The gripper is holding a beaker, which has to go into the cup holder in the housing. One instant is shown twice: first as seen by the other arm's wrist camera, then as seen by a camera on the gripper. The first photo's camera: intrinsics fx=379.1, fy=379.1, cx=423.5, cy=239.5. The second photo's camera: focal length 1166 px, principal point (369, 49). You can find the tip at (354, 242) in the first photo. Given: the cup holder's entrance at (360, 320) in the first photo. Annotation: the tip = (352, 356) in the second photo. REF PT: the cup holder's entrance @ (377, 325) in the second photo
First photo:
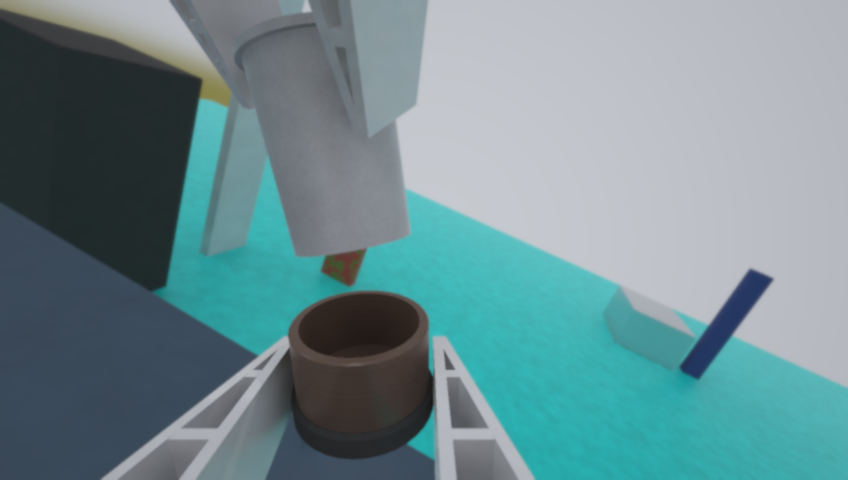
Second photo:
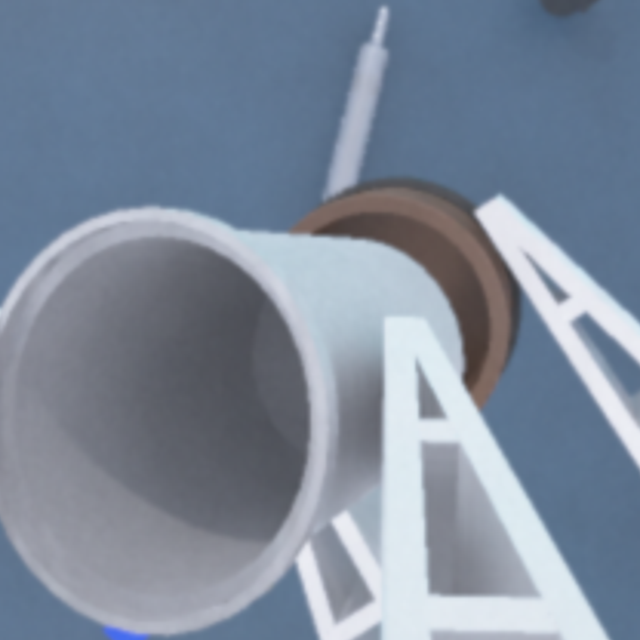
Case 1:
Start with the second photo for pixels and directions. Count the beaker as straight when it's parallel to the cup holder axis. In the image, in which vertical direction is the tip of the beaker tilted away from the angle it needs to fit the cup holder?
Down
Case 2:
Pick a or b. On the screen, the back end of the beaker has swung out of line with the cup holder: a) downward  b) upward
b
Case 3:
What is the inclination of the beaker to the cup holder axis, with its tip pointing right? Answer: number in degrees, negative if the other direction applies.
14
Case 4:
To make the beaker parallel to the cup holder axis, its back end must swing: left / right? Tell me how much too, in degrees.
right, 14°
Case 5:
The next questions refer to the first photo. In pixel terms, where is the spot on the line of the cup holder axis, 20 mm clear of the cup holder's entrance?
(356, 252)
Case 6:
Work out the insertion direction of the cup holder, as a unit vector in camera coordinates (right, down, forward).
[0.00, 0.94, 0.33]
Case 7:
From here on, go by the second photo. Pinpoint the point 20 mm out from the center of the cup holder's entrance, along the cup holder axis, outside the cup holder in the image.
(356, 350)
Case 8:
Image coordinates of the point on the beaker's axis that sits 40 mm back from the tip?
(182, 403)
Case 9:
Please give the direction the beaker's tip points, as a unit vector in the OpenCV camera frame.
[0.38, 0.13, 0.91]
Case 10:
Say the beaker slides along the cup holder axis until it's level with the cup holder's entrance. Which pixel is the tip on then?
(377, 326)
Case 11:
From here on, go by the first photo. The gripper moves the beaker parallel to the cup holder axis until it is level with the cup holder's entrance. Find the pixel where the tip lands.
(359, 321)
